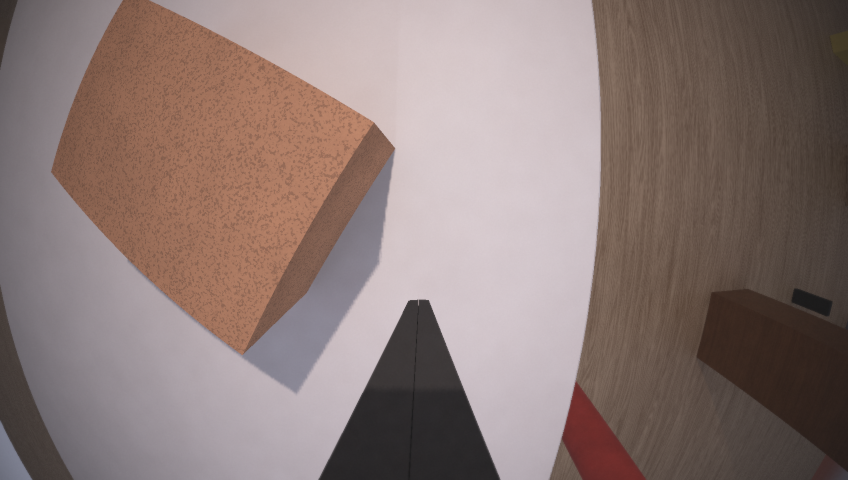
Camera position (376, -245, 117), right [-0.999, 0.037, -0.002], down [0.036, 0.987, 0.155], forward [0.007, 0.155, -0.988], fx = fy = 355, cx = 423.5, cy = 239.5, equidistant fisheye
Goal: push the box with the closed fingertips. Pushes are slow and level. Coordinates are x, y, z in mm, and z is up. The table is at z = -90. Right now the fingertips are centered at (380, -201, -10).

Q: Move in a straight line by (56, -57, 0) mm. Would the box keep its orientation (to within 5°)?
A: No
